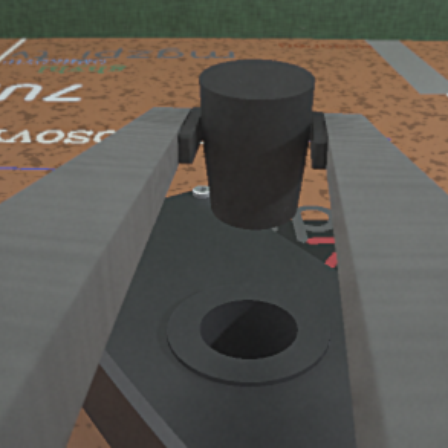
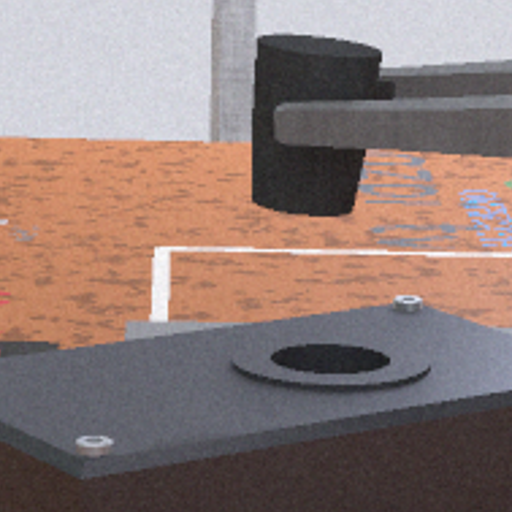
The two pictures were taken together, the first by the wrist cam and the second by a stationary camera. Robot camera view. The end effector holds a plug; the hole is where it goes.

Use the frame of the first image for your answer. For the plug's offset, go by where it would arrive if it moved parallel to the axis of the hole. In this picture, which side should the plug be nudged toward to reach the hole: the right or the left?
It should be nudged toward the left.

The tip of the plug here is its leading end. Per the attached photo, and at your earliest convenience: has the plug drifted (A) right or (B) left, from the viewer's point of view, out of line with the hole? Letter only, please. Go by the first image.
A

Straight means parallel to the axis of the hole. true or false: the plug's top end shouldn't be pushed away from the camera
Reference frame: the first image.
false

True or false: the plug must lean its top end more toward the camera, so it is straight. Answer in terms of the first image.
False

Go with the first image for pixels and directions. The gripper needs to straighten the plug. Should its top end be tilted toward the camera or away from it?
away

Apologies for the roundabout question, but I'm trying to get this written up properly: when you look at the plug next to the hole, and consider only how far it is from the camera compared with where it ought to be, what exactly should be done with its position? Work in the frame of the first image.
Move it closer to the camera

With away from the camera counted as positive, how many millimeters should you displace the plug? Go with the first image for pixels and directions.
-5 mm
